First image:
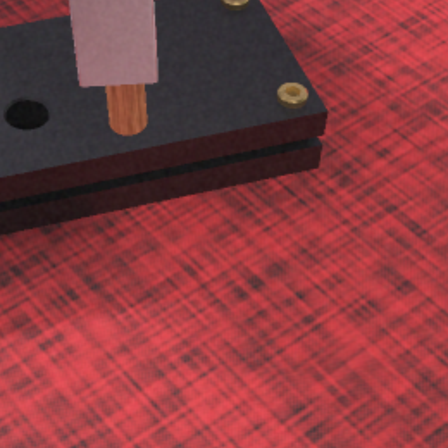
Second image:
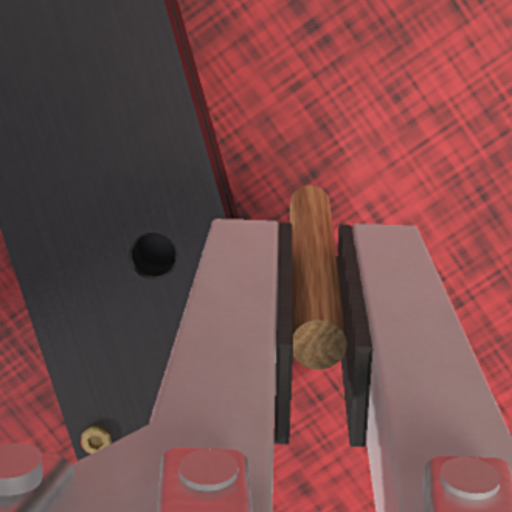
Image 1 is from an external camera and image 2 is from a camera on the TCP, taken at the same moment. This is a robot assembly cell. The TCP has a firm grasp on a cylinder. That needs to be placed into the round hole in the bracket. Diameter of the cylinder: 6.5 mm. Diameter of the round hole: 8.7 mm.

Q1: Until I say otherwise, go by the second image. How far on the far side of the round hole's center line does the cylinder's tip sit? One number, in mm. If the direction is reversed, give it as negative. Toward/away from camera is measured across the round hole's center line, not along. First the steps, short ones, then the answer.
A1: The second image: leading end at [309, 204], round hole at [153, 256]
The first image: leading end at [128, 121], round hole at [27, 113]
Let g be the gap along the axis, d the offset away from the second image's camera, and s the offset to the right in the second image
s ≈ 23.6 mm
In the second image it looks -18.9 mm out along the axis: 0.36 g + 0.92 d - 0.17 s = -18.9
In the first image it looks -2.0 mm out along the axis: 0.73 g + 0.23 d - 0.65 s = -2.0
Solving: g = 26.7 mm, d = -26.6 mm
Final answer: -26.6

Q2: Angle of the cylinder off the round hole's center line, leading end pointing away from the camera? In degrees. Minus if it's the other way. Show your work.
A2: Leading end at [309, 204]
30 mm back along its center line: [315, 284]
If it were straight, that would be at [308, 264]
The difference has a component of 16.6 px farther from the camera
At about 7.23 px/mm, that's 16.6 / 7.23 = 2.3 mm
Its rear end leans asin(2.3 / 30) = 4° that way, so its leading end points closer to the camera
Final answer: -4
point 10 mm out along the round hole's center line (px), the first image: [26, 75]
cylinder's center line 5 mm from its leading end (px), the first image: [126, 100]
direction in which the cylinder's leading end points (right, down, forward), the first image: [0.09, 0.73, 0.67]
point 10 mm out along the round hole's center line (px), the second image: [144, 273]
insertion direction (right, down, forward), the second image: [0.03, -0.20, 0.98]
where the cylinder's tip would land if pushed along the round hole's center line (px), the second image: [310, 167]
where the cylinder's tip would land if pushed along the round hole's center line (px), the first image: [124, 226]

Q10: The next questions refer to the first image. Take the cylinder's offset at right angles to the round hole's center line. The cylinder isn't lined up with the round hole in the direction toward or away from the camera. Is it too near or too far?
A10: Too near
